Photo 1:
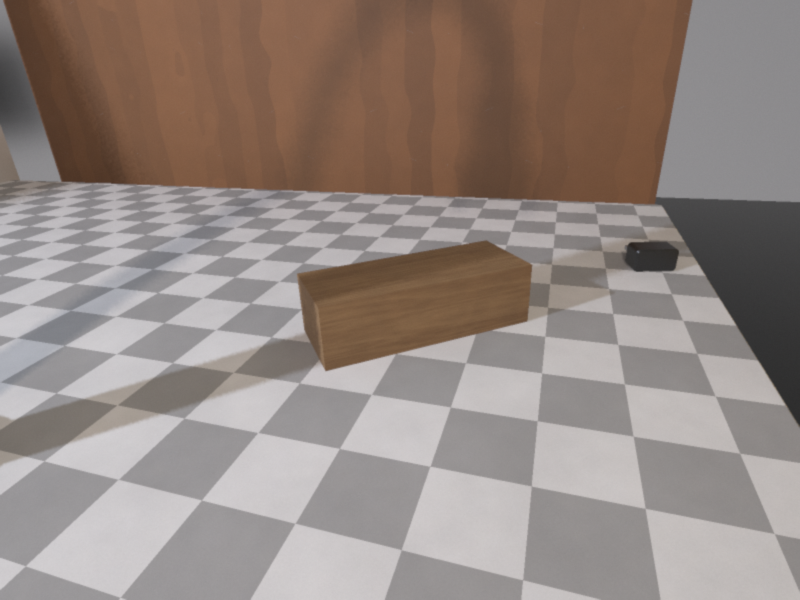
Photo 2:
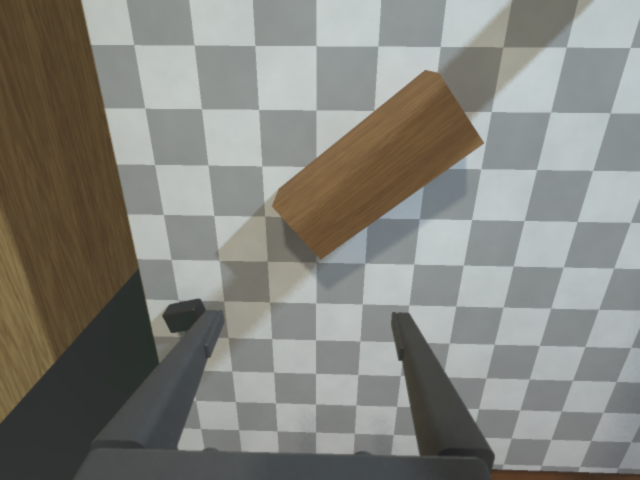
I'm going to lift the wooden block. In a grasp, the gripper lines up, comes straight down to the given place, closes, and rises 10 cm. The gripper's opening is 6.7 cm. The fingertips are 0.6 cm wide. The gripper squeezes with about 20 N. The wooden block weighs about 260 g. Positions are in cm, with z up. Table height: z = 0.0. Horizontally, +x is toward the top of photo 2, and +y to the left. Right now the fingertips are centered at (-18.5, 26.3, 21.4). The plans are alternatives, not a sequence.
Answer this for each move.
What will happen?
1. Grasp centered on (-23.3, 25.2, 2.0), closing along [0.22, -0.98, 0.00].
It slips out as the fingers close.
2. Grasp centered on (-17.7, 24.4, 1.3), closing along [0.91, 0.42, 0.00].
A finger hits the wooden block on the way in.
